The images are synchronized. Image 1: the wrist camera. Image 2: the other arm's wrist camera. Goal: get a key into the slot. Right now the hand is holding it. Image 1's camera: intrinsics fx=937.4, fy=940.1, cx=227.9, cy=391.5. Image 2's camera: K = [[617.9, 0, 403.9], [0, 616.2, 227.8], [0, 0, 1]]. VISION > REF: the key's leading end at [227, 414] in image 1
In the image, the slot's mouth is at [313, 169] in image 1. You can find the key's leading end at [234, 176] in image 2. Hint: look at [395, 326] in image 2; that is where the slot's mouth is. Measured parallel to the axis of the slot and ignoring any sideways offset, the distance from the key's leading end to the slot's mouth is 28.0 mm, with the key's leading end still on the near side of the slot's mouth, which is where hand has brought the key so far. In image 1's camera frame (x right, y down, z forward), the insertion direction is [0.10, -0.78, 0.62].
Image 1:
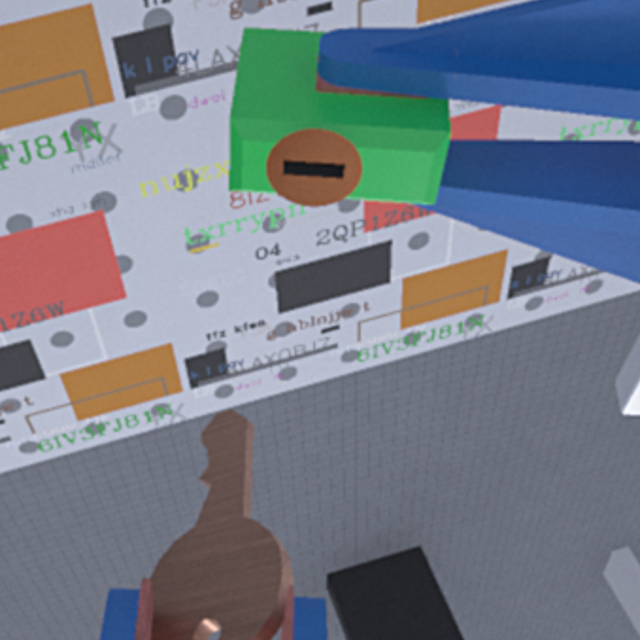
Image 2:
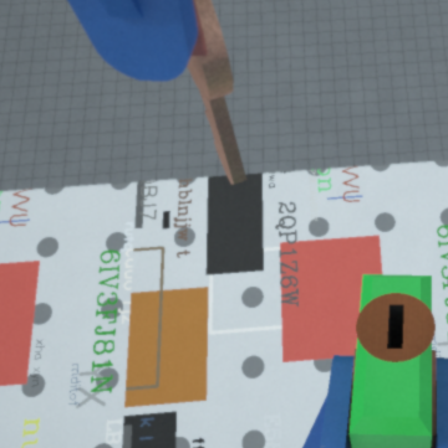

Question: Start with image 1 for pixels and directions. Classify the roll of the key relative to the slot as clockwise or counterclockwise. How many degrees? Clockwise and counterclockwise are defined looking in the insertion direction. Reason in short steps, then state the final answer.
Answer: Across its tip, its midline runs from [219, 417] to [234, 412]
Matched to the slot, that would run from [218, 414] to [235, 415]
So it's rolled about 30° counterclockwise
=> 30° counterclockwise

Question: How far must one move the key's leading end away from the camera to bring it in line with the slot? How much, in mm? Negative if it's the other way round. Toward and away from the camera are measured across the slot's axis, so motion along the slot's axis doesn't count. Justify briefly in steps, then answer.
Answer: Image 1: tip at [227, 414], slot at [313, 169]
Image 2: tip at [234, 176], slot at [395, 326]
Let g be the gap along the axis, d the offset away from image 1's camera, and s the offset to the right in image 1
s ≈ -9.7 mm
In image 1 it looks 37.4 mm out along the axis: 0.62 g + 0.78 d + 0.04 s = 37.4
In image 2 it looks -25.2 mm across the axis (right is positive): -1.0 d - 0.08 s = -25.2
Solving: g = 28.3 mm, d = 26.0 mm
=> -26.0

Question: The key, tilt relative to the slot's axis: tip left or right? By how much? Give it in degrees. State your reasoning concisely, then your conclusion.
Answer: Tip at [227, 414]
30 mm back along its center line: [216, 590]
If it were straight, that would be at [205, 592]
The difference has a component of 10.4 px right
At about 7.42 px/mm, that's 10.4 / 7.42 = 1.4 mm
Its rear end leans asin(1.4 / 30) = 3° that way, so its tip points left
=> 3° left

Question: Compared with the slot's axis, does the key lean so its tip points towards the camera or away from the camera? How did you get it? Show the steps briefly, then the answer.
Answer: Tip at [227, 414]
30 mm back along its center line: [216, 590]
If it were straight, that would be at [205, 592]
The difference has a component of 2.9 px towards the camera
At about 3.36 px/mm, that's 2.9 / 3.36 = 0.9 mm
Its rear end leans asin(0.9 / 30) = 2° that way, so its tip points away from the camera
=> Away
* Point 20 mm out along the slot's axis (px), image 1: [308, 261]
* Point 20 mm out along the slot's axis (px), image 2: [394, 261]
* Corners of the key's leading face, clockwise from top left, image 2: [225, 173], [238, 169], [243, 179], [231, 184]
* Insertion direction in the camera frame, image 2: [0.00, 0.64, 0.77]
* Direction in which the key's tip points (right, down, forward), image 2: [-0.03, 0.60, 0.80]
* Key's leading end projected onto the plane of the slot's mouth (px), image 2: [265, 277]
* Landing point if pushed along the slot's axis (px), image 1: [242, 285]
